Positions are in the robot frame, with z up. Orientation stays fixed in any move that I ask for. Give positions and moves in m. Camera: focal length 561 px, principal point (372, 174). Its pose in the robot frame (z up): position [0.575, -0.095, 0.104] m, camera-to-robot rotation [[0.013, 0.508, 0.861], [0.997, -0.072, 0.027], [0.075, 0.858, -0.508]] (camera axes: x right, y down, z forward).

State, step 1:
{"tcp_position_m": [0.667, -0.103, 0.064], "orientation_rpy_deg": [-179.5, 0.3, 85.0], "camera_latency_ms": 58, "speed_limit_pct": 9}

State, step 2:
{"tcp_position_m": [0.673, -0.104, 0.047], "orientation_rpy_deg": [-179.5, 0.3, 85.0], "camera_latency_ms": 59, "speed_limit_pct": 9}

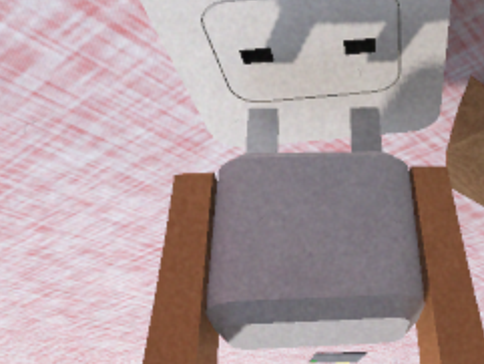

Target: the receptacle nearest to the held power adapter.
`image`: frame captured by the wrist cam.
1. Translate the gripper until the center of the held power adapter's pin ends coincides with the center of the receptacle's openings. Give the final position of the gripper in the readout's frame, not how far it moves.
[0.662, -0.104, 0.039]

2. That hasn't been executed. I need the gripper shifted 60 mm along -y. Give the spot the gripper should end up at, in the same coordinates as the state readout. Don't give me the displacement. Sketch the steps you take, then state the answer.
Now at [0.673, -0.104, 0.047]
Move by [0.000, -0.060, 0.000]
x: 0.673 + 0.000 = 0.673
y: -0.104 - 0.060 = -0.164
z: 0.047 + 0.000 = 0.047
Final answer: [0.673, -0.164, 0.047]
